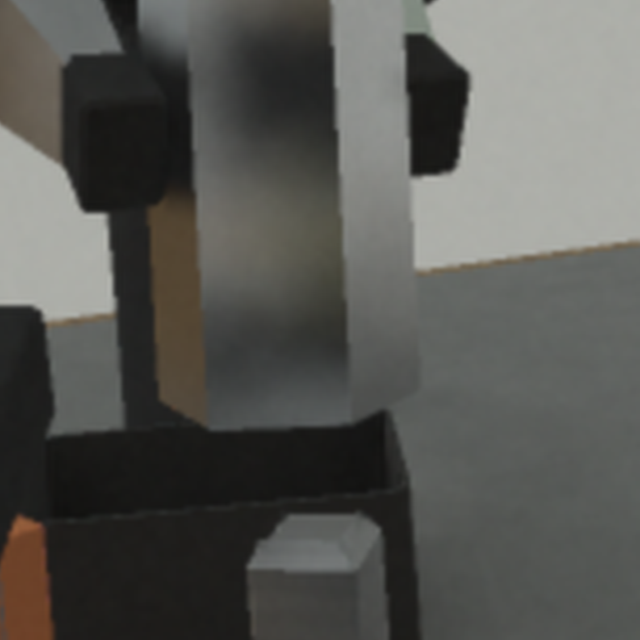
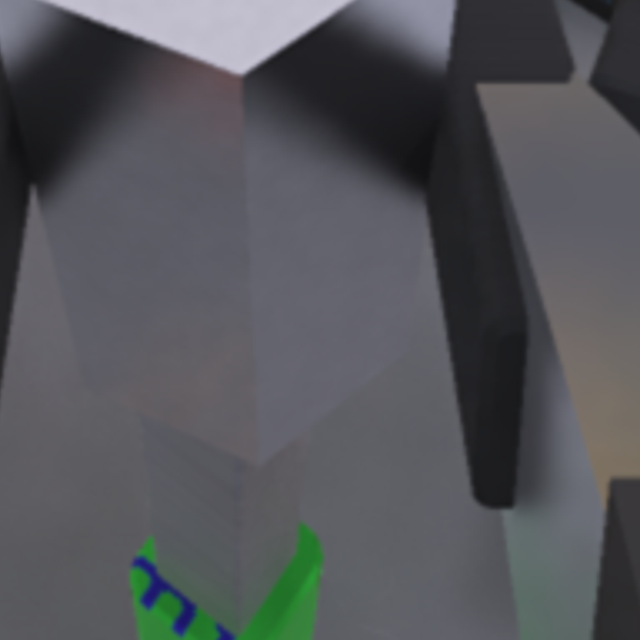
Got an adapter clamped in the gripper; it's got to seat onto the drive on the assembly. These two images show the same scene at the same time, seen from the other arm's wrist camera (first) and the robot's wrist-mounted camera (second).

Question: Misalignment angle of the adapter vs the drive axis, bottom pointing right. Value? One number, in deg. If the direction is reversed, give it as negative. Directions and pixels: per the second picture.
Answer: +2
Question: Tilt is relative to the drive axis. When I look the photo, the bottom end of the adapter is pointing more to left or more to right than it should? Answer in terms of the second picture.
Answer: right
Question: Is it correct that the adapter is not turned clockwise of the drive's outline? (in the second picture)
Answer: Yes
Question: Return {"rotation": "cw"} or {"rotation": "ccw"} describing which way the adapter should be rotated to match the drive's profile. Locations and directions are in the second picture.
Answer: {"rotation": "cw"}
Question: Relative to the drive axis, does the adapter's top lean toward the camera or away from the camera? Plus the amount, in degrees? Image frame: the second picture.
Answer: 0°
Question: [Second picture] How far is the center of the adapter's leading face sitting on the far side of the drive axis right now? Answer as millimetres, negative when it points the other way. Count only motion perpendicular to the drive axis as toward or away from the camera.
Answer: -1.6
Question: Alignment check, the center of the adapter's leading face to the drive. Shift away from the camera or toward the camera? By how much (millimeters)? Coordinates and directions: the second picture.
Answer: Away, 1.6 mm
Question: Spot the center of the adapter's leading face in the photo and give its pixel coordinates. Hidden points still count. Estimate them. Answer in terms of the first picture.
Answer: (289, 397)
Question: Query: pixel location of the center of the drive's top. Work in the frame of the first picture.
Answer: (314, 526)
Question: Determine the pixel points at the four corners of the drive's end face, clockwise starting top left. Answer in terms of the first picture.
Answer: (283, 509), (369, 510), (347, 545), (255, 543)
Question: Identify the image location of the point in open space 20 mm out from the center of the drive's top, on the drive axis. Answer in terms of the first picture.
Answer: (295, 291)
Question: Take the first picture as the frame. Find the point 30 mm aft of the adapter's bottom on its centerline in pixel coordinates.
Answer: (271, 44)
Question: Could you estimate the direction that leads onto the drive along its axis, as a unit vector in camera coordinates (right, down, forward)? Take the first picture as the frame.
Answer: [0.08, 1.00, 0.04]
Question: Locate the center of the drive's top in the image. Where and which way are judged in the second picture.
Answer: (225, 321)
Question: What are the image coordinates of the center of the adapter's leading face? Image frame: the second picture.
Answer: (237, 279)
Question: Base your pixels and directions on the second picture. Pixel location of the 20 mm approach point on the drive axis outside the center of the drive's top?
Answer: (225, 187)
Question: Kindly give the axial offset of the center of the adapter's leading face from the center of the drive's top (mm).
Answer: 10.8 mm
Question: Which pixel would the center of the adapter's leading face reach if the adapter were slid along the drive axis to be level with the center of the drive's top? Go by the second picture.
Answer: (236, 346)
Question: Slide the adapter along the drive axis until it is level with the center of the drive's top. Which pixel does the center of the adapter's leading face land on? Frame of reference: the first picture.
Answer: (299, 522)
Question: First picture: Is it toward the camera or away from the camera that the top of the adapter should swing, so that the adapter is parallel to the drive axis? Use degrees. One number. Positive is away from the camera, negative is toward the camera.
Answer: 0
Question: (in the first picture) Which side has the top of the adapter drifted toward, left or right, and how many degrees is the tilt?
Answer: Right, 2°
